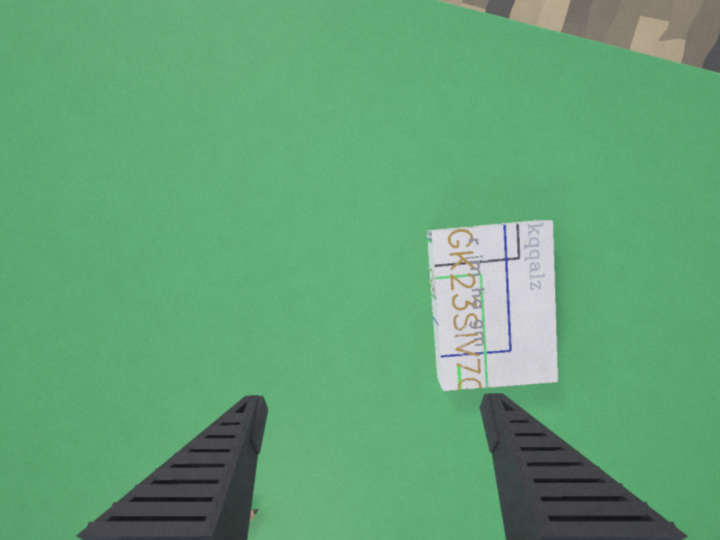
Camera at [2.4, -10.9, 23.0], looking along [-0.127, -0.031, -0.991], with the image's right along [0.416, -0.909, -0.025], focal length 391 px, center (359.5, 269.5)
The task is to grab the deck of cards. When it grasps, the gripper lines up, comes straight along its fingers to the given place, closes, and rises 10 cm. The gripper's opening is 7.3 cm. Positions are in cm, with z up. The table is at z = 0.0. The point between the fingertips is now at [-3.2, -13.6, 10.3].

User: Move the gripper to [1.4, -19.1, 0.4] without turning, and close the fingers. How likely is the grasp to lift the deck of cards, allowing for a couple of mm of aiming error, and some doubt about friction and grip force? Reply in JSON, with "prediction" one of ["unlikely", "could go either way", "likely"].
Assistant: {"prediction": "likely"}
